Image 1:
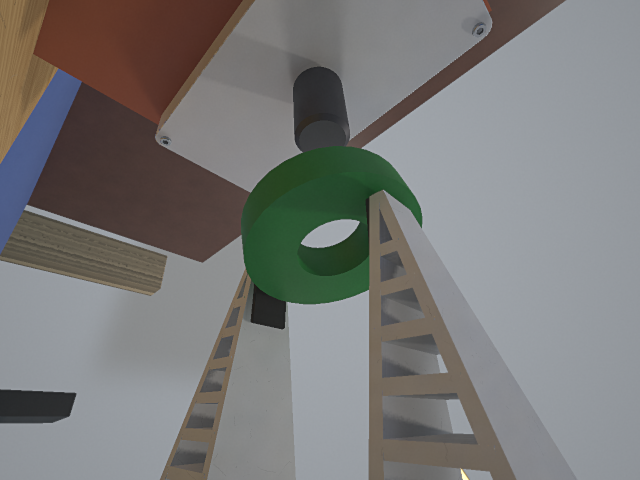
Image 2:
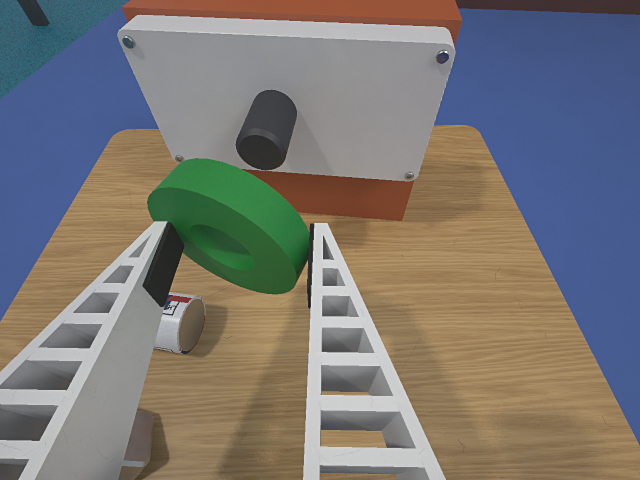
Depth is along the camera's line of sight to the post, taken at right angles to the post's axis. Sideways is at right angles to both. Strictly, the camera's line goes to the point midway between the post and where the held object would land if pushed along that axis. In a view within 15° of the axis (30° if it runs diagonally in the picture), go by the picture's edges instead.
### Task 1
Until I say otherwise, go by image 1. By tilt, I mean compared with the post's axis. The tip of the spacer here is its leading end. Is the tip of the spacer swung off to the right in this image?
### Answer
No.
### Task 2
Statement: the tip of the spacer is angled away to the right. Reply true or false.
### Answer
false
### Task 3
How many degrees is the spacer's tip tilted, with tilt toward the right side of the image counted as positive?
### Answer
-11°
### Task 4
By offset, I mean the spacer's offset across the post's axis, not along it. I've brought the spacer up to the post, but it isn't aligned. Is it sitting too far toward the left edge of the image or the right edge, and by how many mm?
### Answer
The left edge, 1.7 mm
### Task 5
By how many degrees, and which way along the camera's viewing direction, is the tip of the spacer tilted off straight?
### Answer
12° away from the camera
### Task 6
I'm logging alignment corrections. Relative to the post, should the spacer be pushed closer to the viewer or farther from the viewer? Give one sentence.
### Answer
It should be pushed closer to the viewer.
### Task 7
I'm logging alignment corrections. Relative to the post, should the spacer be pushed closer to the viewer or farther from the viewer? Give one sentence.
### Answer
It should be pushed closer to the viewer.
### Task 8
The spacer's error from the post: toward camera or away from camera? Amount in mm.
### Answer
Away from camera, 1.6 mm.
